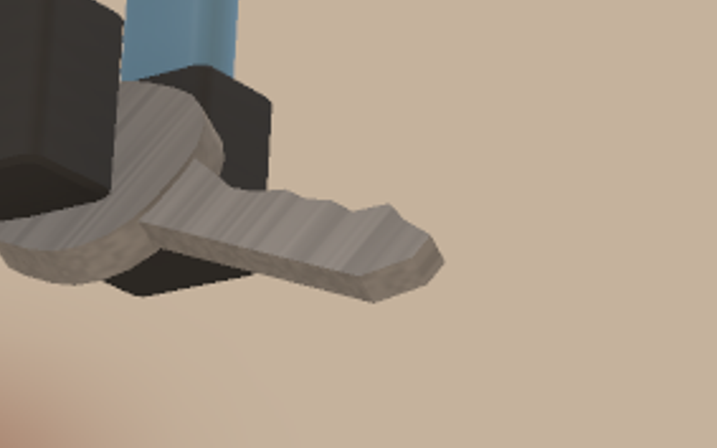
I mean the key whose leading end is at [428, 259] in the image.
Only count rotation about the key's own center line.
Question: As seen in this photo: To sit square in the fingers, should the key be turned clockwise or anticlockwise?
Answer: Anticlockwise
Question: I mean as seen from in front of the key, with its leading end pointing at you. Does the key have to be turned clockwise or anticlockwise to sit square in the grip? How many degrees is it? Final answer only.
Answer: Anticlockwise, 27°
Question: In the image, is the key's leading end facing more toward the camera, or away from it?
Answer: Toward
